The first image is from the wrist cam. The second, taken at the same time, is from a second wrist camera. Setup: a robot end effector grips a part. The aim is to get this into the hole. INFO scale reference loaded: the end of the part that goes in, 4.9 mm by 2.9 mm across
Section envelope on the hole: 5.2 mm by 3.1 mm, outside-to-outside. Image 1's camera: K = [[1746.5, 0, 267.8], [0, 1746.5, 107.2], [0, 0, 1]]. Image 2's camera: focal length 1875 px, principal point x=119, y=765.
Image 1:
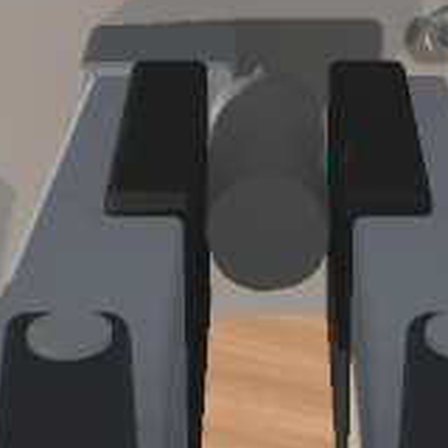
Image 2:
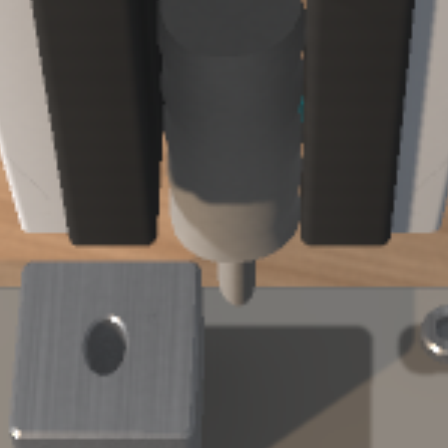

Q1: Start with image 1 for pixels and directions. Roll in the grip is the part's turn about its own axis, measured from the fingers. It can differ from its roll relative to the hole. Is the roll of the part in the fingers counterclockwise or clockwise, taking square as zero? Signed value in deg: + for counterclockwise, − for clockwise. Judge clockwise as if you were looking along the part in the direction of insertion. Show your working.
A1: Across its tip, its midline runs from x=252, y=90 to x=282, y=86
Square in the fingers, that would run from x=252, y=88 to x=283, y=88
So it's rolled about 8° counterclockwise
Answer: 8
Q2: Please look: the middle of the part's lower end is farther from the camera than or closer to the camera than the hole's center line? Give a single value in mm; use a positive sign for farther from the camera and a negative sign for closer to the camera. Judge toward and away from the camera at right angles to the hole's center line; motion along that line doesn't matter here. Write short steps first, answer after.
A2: Image 1: tip at x=267, y=88, hole at x=158, y=147
Image 2: tip at x=236, y=281, hole at x=105, y=345
Let g be the gap along the axis, d the offset away from image 1's camera, and s the offset to the right in image 1
s ≈ 9.6 mm
In image 1 it looks -6.8 mm out along the axis: 0.39 g + 0.92 d - 0.07 s = -6.8
In image 2 it looks 3.5 mm out along the axis: 0.55 g - 0.8 d - 0.21 s = 3.5
Solving: g = 0.2 mm, d = -6.8 mm
Answer: -6.8
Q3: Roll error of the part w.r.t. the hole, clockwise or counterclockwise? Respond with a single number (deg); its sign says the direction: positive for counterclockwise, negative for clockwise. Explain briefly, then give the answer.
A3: Across its tip, its midline runs from x=252, y=90 to x=282, y=86
Matched to the hole, that would run from x=252, y=88 to x=283, y=88
So it's rolled about 8° counterclockwise
Answer: 8
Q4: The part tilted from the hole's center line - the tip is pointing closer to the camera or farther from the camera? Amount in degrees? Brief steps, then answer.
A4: If it were straight, the part would be seen about 21° from end-on
It's seen about 21° from end-on
Its back end leans 21 - 21 = 0°
Answer: 0 degrees
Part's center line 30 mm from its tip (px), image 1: x=267, y=229
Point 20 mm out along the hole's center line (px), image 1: x=144, y=240
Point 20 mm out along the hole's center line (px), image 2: x=83, y=184
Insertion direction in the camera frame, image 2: [0.07, 0.35, 0.93]
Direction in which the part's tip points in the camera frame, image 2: [0.07, 0.35, 0.93]
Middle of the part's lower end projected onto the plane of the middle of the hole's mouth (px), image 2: x=236, y=282
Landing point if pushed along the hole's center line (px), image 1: x=267, y=87
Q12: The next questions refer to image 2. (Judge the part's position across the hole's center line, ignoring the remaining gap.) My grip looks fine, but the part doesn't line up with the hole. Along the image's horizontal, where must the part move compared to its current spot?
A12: To the left of it.
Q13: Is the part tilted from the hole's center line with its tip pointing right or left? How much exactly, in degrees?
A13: 0 degrees
